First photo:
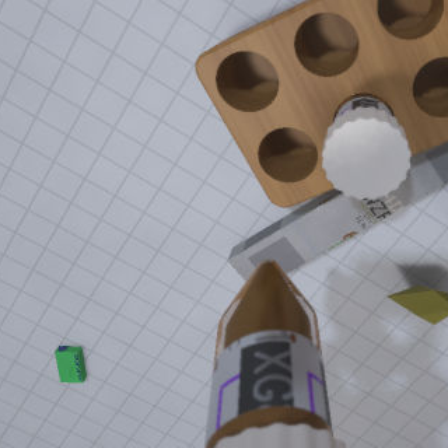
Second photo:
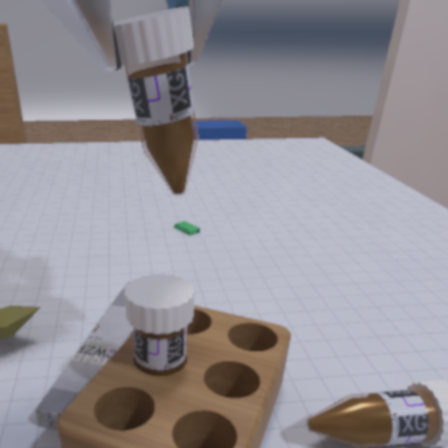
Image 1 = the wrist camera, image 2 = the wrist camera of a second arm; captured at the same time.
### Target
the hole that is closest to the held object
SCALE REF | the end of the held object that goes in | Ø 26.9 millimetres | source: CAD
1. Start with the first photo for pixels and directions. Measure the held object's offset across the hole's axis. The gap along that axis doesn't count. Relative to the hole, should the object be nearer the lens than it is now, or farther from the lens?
Nearer
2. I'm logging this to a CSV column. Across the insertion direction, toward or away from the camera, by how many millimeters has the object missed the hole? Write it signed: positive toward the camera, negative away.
-4.1
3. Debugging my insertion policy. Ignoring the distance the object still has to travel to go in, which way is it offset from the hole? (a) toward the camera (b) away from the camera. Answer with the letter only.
b
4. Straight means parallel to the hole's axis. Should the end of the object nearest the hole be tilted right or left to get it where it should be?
right
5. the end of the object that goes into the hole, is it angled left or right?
left
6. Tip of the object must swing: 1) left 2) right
2
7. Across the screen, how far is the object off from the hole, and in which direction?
5.1 mm to the right
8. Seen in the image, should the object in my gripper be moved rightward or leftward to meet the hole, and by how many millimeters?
Leftward, 5.1 mm
